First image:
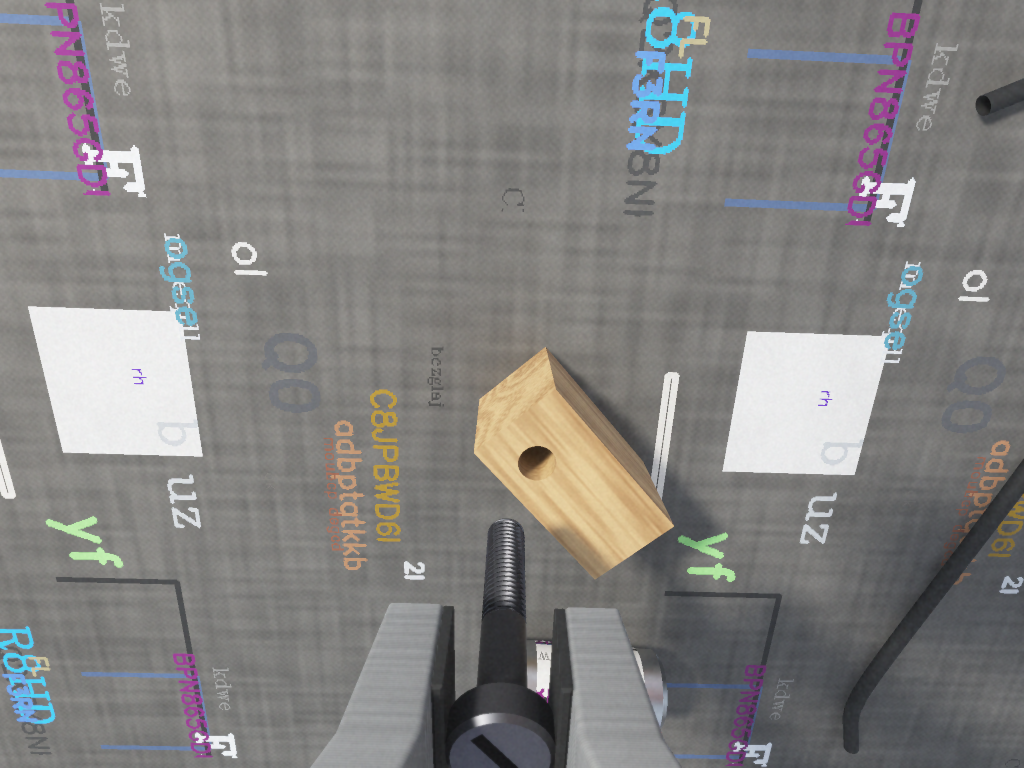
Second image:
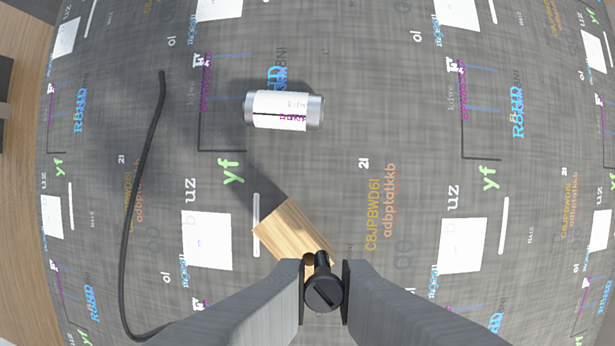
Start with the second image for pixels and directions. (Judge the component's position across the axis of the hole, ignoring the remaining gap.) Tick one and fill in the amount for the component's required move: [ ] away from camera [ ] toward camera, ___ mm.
Away from camera, 8 mm
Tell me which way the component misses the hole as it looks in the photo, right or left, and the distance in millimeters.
Right, 7 millimeters
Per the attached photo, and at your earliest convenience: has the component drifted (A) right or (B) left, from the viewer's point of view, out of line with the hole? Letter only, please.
A
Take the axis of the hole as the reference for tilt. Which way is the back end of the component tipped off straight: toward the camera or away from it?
The back end is tipped toward the camera.
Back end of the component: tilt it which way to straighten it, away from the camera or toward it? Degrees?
Away from the camera, 2°
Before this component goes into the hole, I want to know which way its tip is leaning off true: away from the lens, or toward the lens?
Away from the lens
